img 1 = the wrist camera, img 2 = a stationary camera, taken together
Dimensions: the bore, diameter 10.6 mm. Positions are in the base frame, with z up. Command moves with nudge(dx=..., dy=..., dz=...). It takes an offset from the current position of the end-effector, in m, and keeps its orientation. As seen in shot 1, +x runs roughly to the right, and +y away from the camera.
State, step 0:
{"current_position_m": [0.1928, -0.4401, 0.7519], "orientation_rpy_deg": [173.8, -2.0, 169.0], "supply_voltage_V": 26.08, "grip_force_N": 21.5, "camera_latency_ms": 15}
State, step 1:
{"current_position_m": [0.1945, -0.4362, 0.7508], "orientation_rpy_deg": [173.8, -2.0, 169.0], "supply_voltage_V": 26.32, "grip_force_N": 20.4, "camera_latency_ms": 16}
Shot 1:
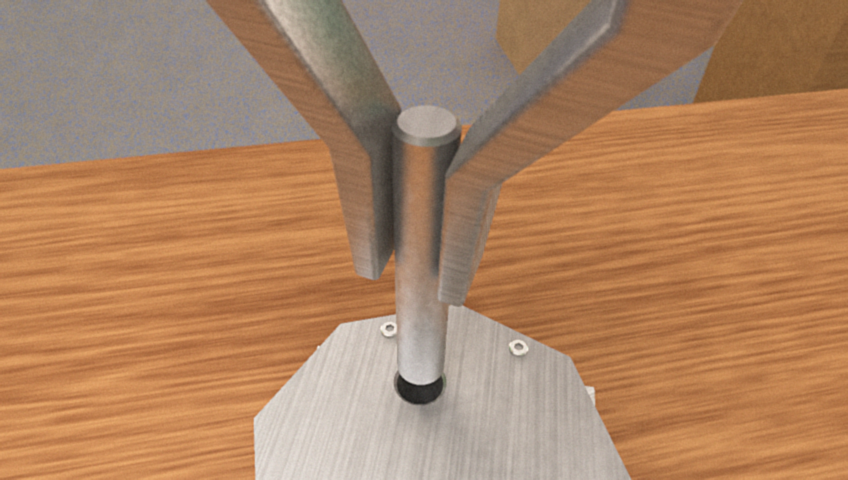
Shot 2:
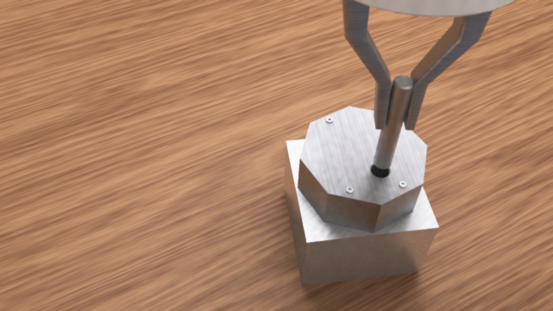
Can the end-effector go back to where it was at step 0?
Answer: nudge(dx=-0.0017, dy=-0.0039, dz=0.0011)

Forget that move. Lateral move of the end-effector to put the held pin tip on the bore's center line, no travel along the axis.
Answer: nudge(dx=-0.0001, dy=0.0000, dz=0.0000)
